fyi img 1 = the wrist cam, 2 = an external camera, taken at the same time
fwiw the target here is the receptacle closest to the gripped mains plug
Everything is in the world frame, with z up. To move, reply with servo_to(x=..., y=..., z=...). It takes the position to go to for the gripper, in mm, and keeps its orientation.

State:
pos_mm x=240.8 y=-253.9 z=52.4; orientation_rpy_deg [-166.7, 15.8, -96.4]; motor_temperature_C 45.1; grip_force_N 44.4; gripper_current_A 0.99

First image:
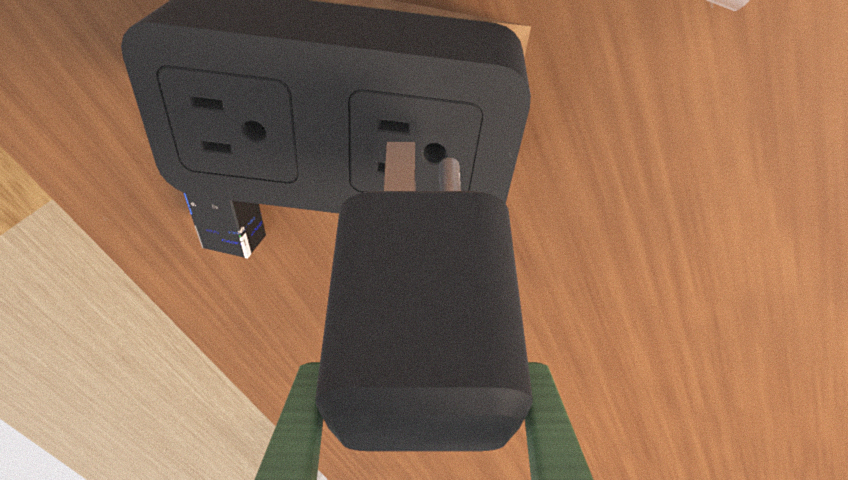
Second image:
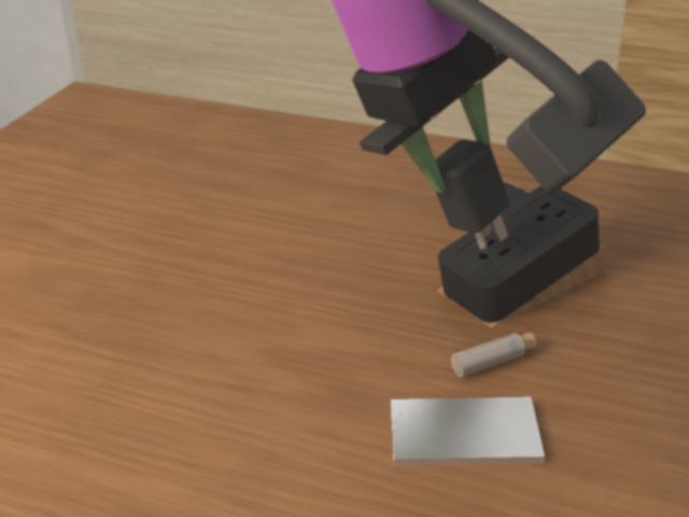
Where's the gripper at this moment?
x=240.8 y=-253.9 z=52.4

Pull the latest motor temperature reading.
45.1 C
